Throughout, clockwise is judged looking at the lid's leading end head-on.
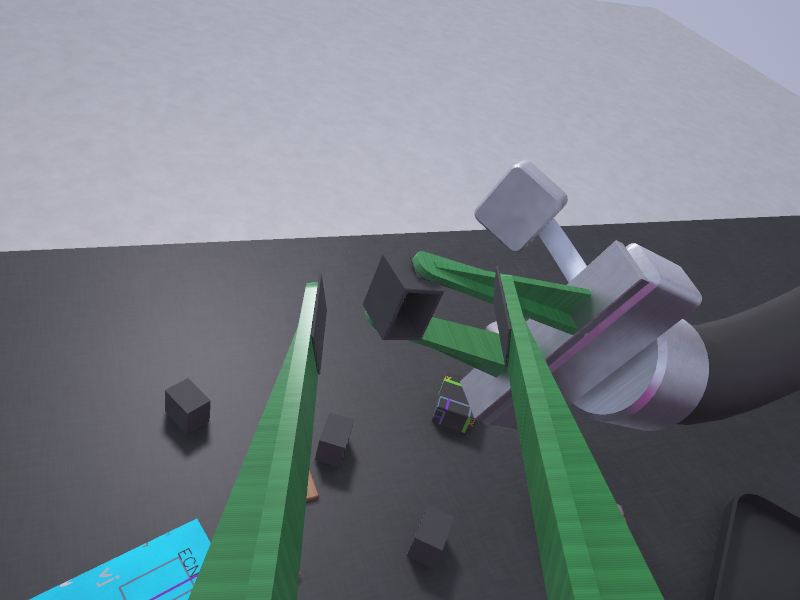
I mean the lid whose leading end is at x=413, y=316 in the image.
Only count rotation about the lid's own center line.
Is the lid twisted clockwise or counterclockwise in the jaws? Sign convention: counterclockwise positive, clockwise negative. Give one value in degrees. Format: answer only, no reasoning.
13
